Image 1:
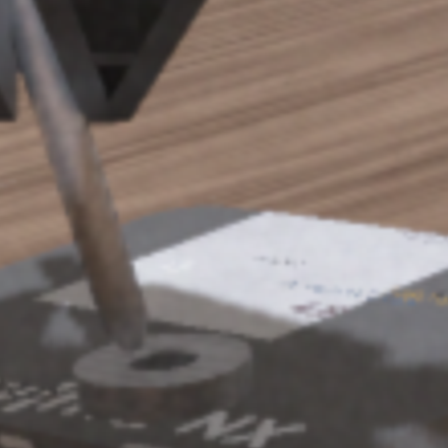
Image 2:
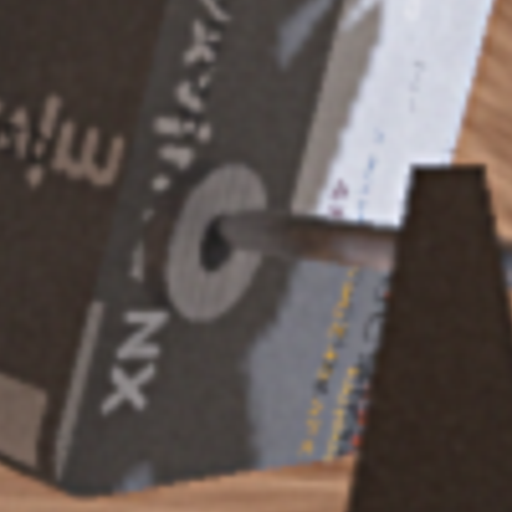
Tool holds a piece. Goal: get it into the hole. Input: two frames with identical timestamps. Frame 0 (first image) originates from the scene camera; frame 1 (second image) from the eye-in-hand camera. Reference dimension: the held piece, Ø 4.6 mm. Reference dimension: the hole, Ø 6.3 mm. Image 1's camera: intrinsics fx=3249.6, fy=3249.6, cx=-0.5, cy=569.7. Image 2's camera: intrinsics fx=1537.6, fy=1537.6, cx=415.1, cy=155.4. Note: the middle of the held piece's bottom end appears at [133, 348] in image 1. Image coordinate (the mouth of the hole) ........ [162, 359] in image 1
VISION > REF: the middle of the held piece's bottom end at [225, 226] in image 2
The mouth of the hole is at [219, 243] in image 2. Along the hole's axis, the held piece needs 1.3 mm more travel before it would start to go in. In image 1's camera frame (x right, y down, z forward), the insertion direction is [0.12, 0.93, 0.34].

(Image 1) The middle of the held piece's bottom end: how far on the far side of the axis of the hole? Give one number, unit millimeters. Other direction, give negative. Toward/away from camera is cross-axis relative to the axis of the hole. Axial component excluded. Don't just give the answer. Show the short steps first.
Image 1: tip at [133, 348], hole at [162, 359]
Image 2: tip at [225, 226], hole at [219, 243]
Let g be the gap along the axis, d the offset away from image 1's camera, and s the offset to the right in image 1
s ≈ -2.5 mm
In image 1 it looks 1.3 mm out along the axis: 0.96 g + 0.29 d = 1.3
In image 2 it looks -1.8 mm across the axis (down is positive): -0.81 d + 0.58 s = -1.8
Solving: g = 1.2 mm, d = 0.4 mm
Answer: +0.4

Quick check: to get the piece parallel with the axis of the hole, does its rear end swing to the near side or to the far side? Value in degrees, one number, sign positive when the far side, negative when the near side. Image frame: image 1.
-2

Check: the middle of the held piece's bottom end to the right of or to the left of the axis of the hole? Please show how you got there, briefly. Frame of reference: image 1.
Tip at [133, 348], hole at [162, 359]
Gap along the axis ≈ 1.3 mm
Pushed straight in, it lands at [135, 361]
Its miss has a component of 27.2 px left
Scale that way ≈ 10.72 px/mm
Offset = 27.2 / 10.72 = 2.5 mm
Answer: left
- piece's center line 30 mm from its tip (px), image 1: [37, 41]
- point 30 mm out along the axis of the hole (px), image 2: [471, 326]
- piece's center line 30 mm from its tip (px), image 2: [474, 258]
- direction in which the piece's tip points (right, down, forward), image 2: [-0.82, -0.07, 0.56]
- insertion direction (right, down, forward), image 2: [-0.85, -0.24, 0.47]
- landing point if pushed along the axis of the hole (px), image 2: [215, 223]

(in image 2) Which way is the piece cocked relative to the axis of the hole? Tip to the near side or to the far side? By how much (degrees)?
far side, 8°

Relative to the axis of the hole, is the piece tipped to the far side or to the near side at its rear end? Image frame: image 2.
near side

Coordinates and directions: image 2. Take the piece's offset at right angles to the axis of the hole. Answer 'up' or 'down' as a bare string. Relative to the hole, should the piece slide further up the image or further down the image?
down

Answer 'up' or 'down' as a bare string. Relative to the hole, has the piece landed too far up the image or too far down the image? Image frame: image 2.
up
